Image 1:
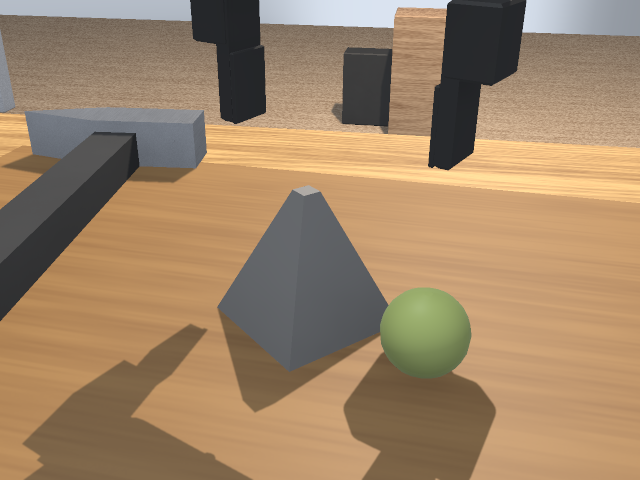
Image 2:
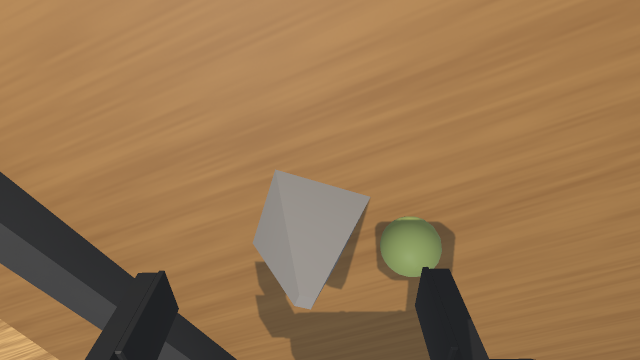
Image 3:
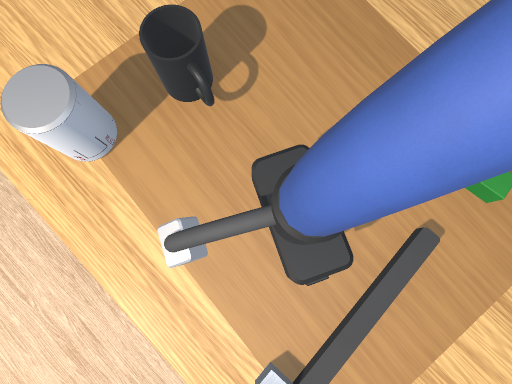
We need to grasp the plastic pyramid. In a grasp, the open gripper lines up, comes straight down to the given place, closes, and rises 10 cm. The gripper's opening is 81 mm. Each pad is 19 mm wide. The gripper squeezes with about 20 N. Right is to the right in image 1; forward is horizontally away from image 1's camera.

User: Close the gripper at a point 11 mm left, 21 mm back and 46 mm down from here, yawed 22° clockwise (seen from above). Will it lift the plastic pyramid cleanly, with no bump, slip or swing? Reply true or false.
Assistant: false
